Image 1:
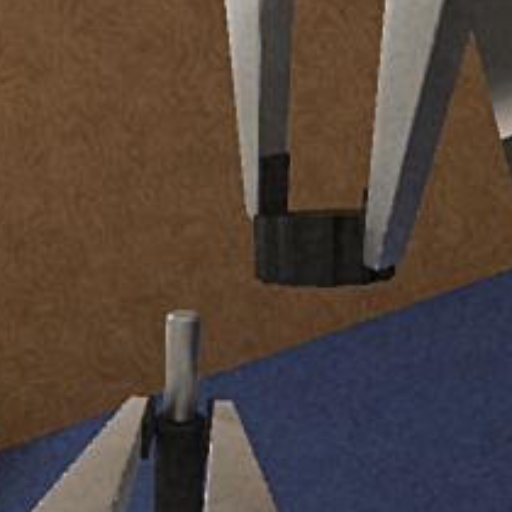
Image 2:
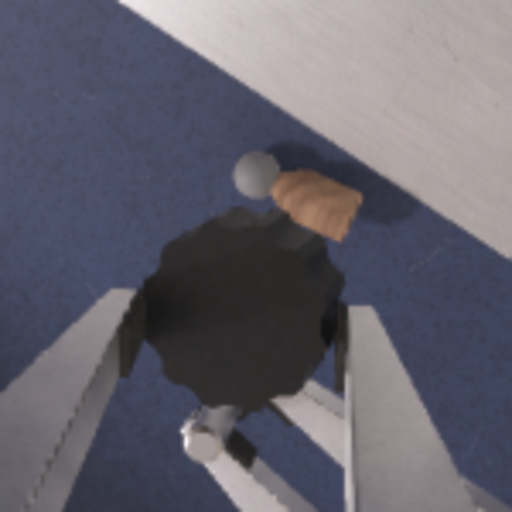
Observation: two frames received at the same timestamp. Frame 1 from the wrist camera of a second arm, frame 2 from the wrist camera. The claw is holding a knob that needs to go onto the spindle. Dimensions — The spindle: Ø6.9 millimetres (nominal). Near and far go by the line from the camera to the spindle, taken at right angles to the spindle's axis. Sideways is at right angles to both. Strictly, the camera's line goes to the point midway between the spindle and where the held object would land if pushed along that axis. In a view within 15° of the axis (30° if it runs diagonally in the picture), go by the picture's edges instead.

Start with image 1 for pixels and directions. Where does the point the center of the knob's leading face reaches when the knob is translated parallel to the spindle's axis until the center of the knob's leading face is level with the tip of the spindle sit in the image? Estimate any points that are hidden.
[321, 304]

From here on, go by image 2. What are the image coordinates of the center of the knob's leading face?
[258, 294]

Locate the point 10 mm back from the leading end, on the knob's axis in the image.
[239, 311]

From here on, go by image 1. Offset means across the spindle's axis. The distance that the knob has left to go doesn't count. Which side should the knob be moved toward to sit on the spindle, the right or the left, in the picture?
left

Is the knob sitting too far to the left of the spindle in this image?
No

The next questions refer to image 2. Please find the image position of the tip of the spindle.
[202, 446]

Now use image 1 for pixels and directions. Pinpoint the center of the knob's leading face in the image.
[324, 277]

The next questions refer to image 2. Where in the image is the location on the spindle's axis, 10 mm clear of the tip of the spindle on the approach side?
[189, 471]

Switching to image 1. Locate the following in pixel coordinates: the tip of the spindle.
[183, 313]

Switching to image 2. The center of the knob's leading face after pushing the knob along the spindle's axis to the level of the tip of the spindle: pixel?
[264, 284]

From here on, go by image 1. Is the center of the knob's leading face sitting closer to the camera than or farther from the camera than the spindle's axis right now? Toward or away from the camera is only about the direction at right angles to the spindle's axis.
farther

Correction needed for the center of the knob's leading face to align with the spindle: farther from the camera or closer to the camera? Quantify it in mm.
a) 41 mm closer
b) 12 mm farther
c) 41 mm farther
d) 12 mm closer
d

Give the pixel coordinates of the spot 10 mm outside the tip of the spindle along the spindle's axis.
[184, 265]

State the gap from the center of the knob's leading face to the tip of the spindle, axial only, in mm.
6

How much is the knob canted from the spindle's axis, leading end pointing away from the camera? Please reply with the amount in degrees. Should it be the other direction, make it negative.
-5.8

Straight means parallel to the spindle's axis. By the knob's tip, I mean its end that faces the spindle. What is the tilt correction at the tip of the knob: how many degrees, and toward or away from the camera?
5.8° away from the camera
